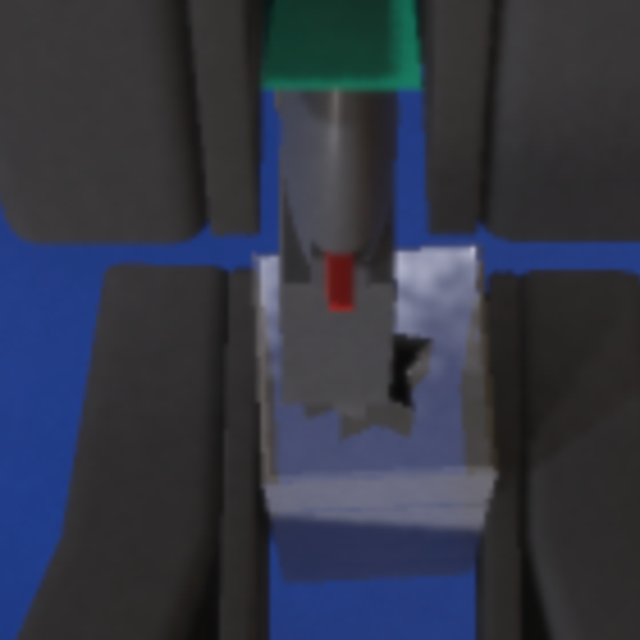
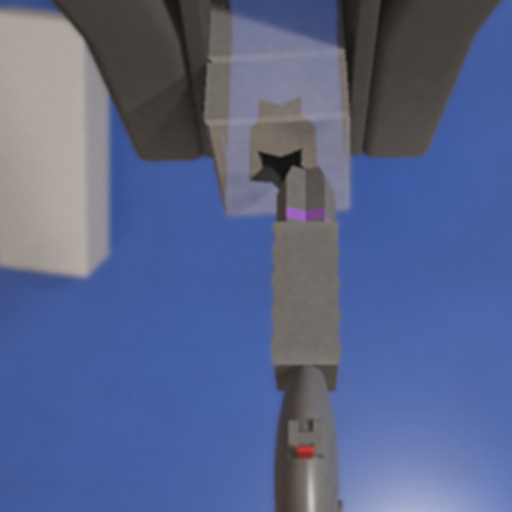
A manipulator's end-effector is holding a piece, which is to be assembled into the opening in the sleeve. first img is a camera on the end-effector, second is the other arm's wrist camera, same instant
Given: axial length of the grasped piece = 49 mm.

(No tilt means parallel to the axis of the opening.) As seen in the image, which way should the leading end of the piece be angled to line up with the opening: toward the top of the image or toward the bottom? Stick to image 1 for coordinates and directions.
top
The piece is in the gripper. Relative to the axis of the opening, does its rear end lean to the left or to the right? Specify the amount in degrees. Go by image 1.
right, 1°
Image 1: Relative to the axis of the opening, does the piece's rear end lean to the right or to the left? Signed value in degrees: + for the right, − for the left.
1
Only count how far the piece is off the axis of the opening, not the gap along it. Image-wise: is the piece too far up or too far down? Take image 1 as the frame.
Too far down
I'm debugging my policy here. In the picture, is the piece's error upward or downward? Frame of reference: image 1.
Downward
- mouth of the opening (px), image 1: [373, 360]
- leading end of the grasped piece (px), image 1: [333, 390]
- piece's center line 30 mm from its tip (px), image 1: [339, 85]
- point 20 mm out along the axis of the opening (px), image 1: [375, 248]
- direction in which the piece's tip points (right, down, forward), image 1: [-0.06, 0.33, 0.94]
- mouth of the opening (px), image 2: [282, 171]
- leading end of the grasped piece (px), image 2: [305, 176]
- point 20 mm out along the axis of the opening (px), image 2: [284, 351]
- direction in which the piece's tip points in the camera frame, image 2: [0.00, -0.93, 0.36]
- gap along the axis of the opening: 3.0 mm
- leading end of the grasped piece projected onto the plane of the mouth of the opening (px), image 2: [305, 151]
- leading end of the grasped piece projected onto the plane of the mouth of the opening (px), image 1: [334, 404]
